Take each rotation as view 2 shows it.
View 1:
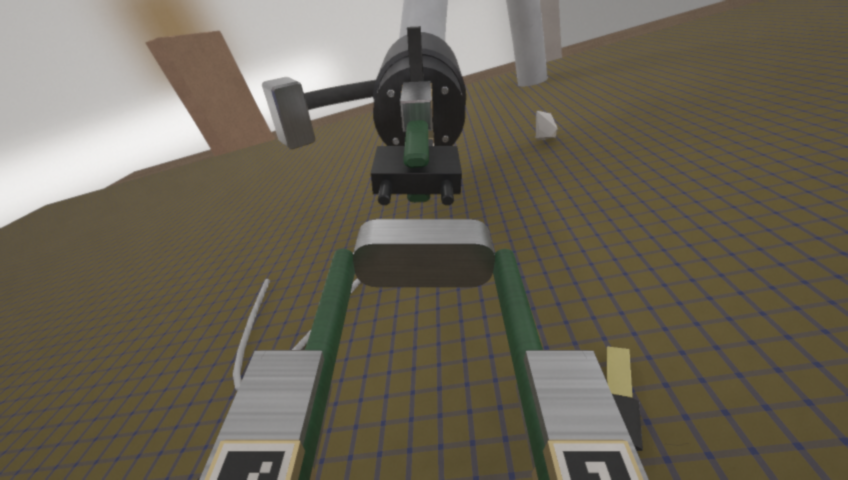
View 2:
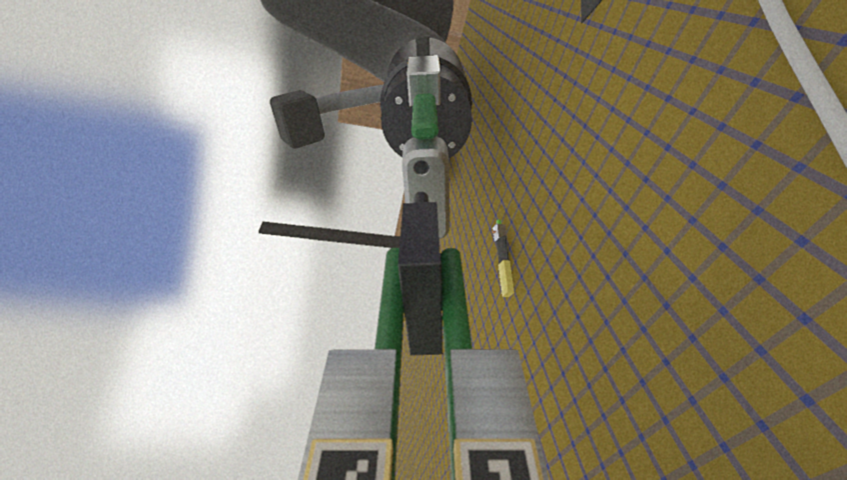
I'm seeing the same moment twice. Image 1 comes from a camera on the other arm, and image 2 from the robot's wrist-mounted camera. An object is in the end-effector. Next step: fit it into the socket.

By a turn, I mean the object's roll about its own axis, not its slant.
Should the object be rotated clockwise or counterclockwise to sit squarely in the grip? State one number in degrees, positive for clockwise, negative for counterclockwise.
3

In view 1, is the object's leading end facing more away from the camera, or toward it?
Toward

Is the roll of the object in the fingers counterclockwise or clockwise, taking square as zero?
Counterclockwise

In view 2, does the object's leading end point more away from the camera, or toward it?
Away
